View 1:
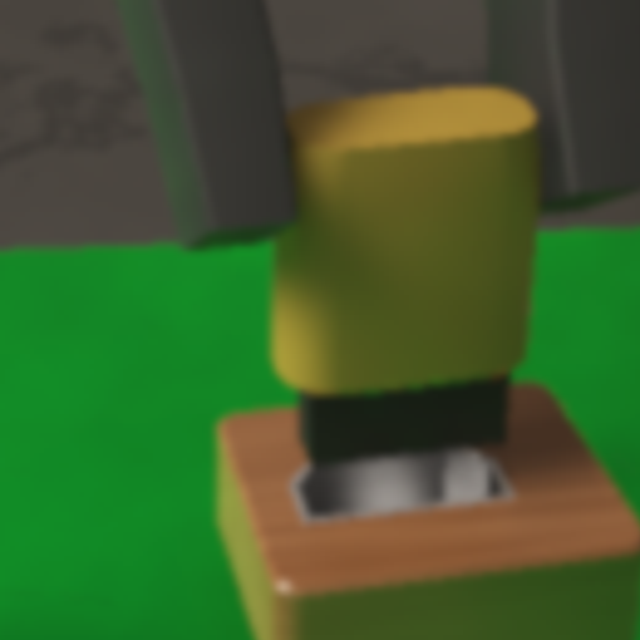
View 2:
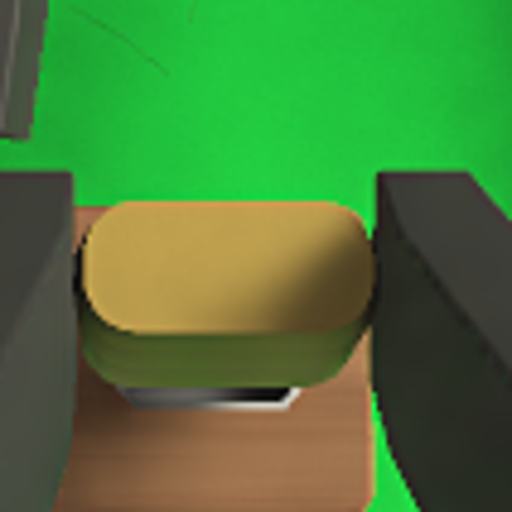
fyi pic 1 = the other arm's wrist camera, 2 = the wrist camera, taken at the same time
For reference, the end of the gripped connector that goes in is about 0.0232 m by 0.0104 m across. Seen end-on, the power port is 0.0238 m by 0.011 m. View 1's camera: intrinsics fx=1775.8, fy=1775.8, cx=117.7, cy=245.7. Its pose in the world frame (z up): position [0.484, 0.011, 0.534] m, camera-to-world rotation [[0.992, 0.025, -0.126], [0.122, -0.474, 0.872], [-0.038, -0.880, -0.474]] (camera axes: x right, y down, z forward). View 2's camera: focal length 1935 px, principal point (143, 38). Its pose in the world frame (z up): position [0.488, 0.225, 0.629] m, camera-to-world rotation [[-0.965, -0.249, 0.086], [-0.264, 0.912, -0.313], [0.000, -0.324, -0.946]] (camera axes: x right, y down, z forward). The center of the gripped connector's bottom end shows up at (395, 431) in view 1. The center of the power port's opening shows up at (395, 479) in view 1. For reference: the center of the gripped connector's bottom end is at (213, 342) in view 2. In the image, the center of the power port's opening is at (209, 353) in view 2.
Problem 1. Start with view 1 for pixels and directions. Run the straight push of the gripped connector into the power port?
Yes. It's lined up and straight, so push it straight in.
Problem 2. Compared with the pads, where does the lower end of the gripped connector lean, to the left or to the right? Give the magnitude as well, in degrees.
0°
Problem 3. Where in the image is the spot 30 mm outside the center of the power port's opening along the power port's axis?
(405, 259)
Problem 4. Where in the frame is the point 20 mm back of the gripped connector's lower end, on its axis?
(402, 283)
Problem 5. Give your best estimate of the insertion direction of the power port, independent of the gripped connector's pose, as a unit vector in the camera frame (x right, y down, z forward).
[0.04, 0.88, 0.47]
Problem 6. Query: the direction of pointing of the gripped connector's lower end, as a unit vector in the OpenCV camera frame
[0.04, 0.88, 0.47]
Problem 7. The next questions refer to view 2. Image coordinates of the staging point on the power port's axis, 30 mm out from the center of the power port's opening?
(219, 303)
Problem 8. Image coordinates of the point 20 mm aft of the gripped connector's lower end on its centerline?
(220, 308)
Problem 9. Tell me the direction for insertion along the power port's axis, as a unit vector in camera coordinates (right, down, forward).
[0.00, 0.32, 0.95]
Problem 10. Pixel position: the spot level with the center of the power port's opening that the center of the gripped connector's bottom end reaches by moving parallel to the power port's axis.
(211, 352)
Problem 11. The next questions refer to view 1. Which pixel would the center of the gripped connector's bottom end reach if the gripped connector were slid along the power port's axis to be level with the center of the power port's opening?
(393, 480)
